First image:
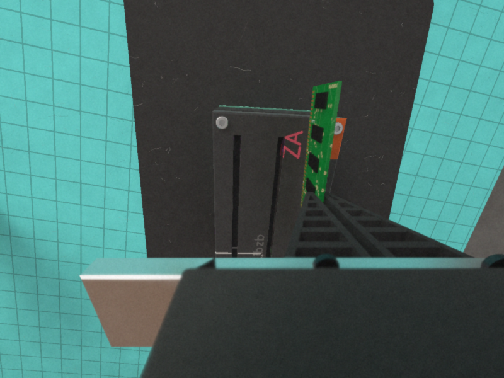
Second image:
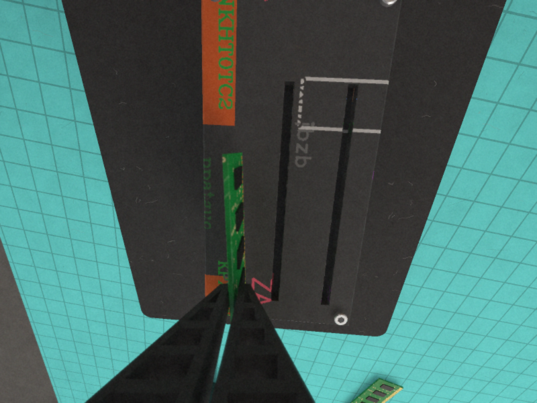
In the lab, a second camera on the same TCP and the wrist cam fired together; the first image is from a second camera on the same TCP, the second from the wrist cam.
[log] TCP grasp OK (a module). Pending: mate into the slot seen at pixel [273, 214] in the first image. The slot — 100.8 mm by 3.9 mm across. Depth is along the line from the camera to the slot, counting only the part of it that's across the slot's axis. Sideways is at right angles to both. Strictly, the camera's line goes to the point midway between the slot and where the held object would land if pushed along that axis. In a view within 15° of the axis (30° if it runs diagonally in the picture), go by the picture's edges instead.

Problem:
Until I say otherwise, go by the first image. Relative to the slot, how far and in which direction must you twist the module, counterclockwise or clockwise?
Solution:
Twist it 3° clockwise.

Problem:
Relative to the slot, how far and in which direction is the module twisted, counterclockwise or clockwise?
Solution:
It's twisted 3° counterclockwise.

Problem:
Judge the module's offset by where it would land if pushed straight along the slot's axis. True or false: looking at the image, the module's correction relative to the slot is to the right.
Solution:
False

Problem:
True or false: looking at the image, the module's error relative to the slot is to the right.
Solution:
True

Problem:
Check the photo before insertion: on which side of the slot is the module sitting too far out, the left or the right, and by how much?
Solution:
The right, 28 mm

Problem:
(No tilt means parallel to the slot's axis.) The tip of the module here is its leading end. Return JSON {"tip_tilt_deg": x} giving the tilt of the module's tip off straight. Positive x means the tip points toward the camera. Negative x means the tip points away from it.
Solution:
{"tip_tilt_deg": -2}

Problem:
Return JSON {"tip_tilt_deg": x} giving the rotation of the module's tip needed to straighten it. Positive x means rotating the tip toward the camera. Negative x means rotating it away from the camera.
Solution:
{"tip_tilt_deg": 2}

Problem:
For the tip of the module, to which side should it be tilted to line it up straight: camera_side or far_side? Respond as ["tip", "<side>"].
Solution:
["tip", "camera_side"]

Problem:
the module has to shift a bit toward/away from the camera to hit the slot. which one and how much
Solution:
away, 16 mm

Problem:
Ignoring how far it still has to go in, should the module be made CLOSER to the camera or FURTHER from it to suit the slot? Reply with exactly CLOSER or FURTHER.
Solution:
FURTHER

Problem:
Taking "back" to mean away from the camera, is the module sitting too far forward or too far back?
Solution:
too far forward

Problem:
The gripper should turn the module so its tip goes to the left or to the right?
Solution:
So the tip goes to the left.

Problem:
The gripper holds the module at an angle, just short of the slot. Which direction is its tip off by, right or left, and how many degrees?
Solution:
Right, 3 degrees
